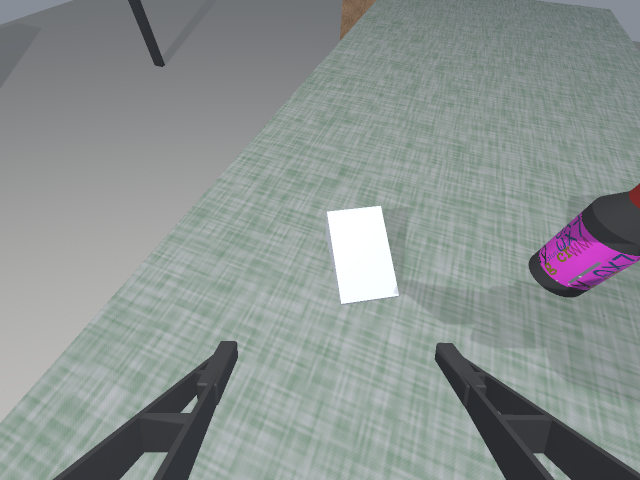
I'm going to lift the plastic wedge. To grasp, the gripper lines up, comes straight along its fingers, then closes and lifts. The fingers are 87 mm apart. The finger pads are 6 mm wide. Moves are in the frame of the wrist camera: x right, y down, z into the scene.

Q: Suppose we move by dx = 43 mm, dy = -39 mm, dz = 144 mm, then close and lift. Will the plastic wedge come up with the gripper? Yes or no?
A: Yes
